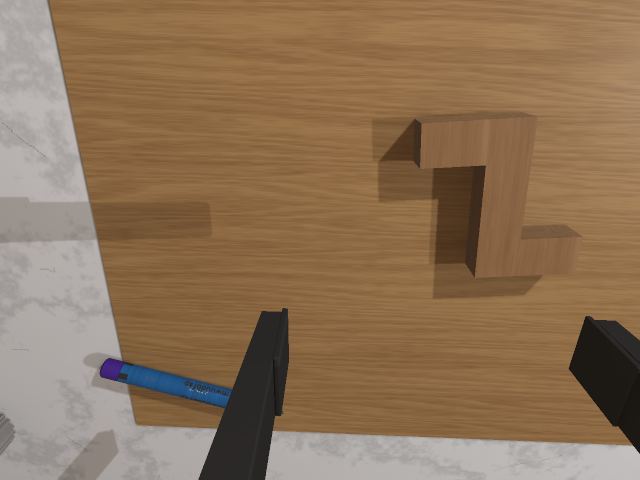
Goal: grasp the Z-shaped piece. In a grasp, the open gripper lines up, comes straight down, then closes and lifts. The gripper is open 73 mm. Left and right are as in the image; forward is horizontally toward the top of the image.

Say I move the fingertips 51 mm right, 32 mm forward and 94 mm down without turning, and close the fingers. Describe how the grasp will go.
A finger hits the Z-shaped piece on the way in.
